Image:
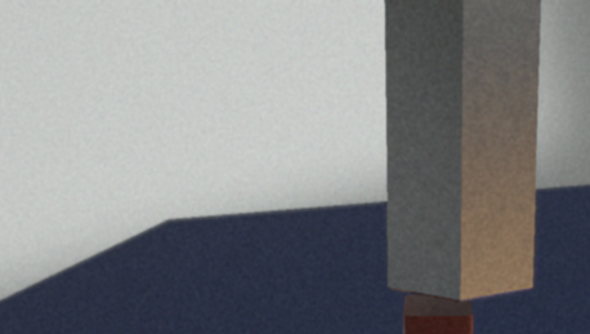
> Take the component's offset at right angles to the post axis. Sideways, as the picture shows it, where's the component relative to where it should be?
Too far right

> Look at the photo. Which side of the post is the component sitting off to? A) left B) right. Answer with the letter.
B

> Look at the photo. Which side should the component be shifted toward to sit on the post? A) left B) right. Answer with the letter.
A

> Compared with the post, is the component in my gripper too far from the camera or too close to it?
It's too far from the camera.
